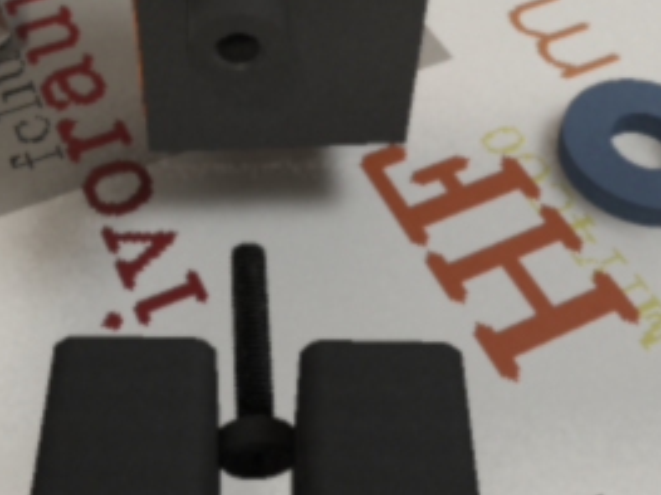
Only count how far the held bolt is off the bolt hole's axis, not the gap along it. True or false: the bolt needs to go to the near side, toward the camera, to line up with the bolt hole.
True
